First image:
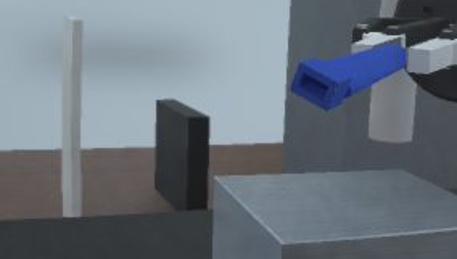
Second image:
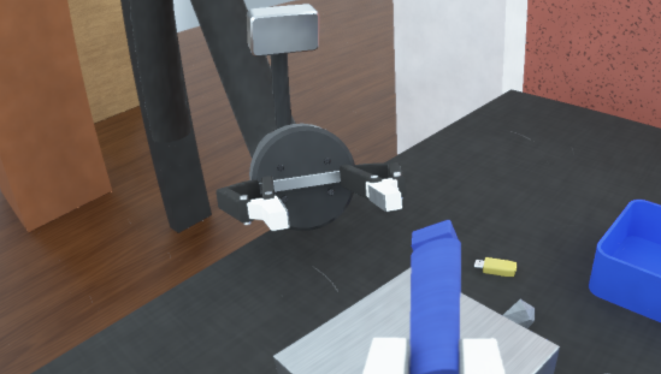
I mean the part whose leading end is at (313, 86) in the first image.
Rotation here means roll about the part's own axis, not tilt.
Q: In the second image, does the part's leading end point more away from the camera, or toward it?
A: Away
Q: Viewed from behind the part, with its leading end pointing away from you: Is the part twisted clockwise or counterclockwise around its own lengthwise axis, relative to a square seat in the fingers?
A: Counterclockwise
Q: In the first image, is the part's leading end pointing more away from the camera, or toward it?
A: Toward
